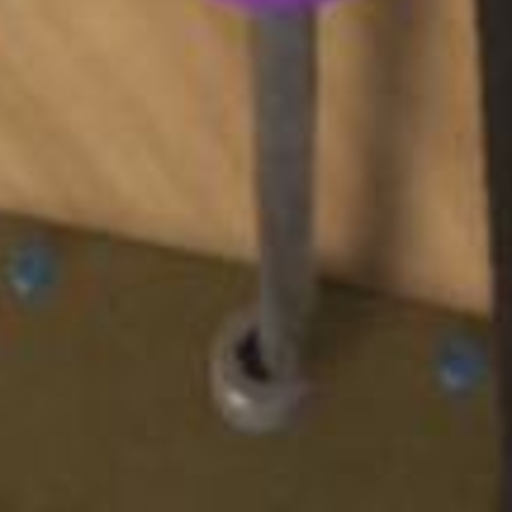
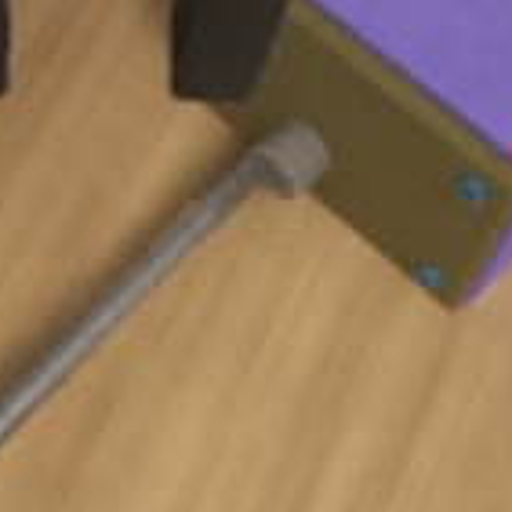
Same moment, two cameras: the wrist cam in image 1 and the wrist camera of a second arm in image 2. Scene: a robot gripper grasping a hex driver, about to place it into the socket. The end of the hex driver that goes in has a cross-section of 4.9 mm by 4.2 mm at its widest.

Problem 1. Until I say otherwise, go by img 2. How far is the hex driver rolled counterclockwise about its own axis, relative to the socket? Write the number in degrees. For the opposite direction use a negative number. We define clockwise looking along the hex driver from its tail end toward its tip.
5
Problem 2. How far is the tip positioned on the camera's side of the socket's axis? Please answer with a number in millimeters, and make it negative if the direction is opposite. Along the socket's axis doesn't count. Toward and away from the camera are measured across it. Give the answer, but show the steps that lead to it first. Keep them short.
Img 2: tip at (252, 168), socket at (271, 175)
Img 1: tip at (288, 361), socket at (263, 354)
Let g be the gap along the axis, d the offset away from img 2's camera, and s the offset downward in img 2
s ≈ -2.4 mm
In img 2 it looks 1.2 mm out along the axis: 0.9 g + 0.44 d = 1.2
In img 1 it looks -0.2 mm out along the axis: 0.3 g + 0.89 d + 0.33 s = -0.2
Solving: g = 1.2 mm, d = 0.3 mm
So: -0.3
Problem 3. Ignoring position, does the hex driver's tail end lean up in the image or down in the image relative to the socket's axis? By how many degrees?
3 degrees down
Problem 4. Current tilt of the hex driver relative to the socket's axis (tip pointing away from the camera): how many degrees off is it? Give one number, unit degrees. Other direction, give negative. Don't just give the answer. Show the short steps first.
If it were straight, the hex driver would be seen about 64° from end-on
It's seen about 63° from end-on
Its tail end leans 64 - 63 = 1° closer to the camera, so its tip points farther from the camera
So: 1
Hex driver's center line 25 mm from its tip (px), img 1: (286, 257)
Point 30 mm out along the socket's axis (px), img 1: (277, 231)
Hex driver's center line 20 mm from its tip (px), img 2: (158, 262)
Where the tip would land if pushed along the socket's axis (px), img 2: (258, 163)
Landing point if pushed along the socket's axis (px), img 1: (288, 365)
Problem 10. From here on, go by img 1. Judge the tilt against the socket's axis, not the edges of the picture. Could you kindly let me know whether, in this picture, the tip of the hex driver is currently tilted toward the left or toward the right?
The tip is tilted toward the right.
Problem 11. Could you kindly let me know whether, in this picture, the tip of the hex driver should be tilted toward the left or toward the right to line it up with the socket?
The tip should be tilted toward the left.
